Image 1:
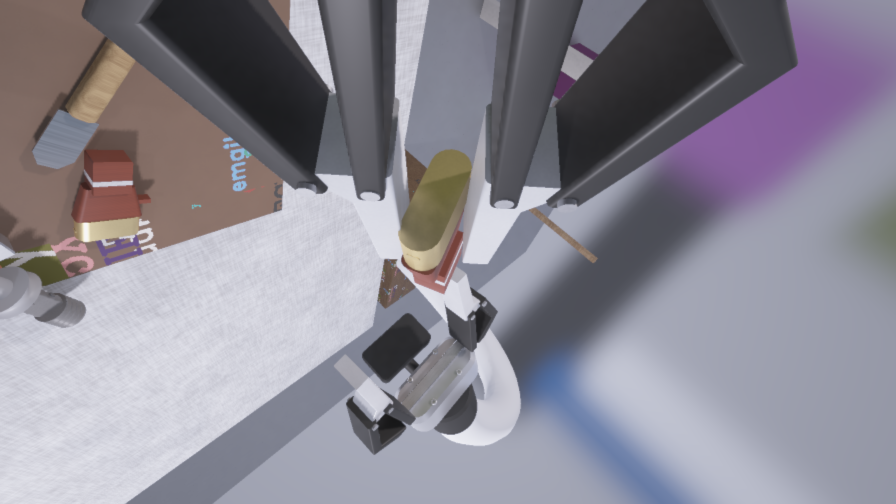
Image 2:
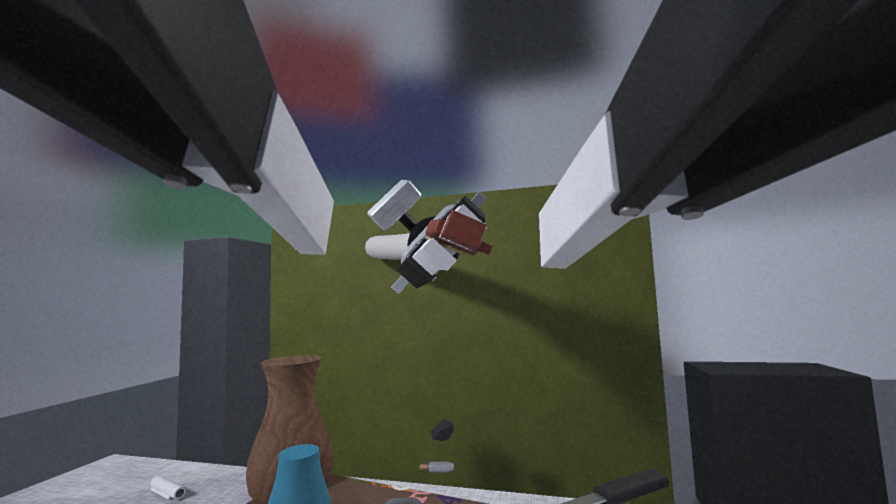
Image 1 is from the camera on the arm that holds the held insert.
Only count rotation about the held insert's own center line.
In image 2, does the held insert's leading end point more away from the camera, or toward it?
toward
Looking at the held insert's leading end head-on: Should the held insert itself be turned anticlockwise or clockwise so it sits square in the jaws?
clockwise
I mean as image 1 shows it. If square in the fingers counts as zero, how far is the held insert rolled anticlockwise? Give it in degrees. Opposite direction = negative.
-20
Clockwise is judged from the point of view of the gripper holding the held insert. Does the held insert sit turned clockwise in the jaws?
yes
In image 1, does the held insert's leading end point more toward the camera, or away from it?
away
